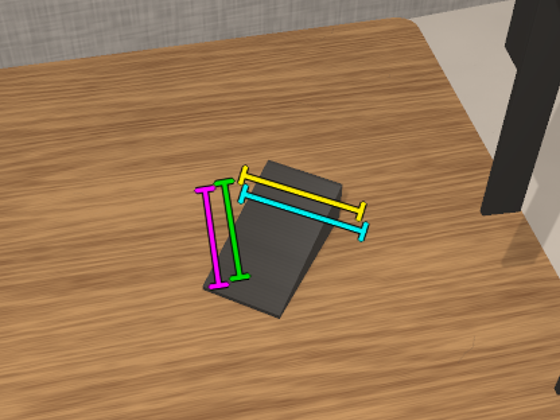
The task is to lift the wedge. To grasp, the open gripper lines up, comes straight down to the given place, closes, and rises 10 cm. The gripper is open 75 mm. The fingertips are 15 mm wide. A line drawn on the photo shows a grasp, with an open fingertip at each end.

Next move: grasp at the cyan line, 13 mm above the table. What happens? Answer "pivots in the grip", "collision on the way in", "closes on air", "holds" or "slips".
holds
